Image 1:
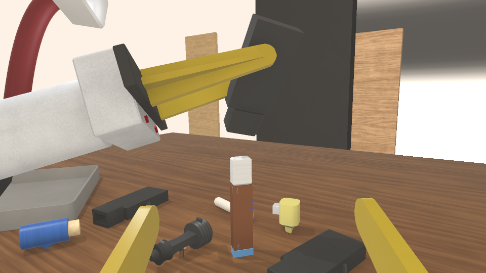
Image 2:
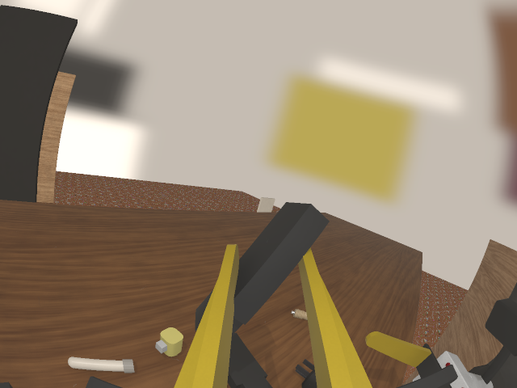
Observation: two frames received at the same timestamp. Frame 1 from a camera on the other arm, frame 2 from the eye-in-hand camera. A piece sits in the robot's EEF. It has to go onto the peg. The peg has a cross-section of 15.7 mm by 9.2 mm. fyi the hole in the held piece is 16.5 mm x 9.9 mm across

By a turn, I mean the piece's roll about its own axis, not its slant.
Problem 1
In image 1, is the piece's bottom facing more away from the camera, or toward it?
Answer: away

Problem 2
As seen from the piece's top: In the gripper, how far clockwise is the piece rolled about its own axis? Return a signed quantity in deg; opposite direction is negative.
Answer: -20.0

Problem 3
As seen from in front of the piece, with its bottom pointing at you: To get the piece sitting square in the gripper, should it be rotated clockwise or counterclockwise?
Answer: counterclockwise

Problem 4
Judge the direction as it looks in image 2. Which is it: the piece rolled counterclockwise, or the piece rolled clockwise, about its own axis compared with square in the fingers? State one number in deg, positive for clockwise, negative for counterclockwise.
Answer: -20.0

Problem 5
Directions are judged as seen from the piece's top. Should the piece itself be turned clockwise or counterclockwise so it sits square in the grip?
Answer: clockwise
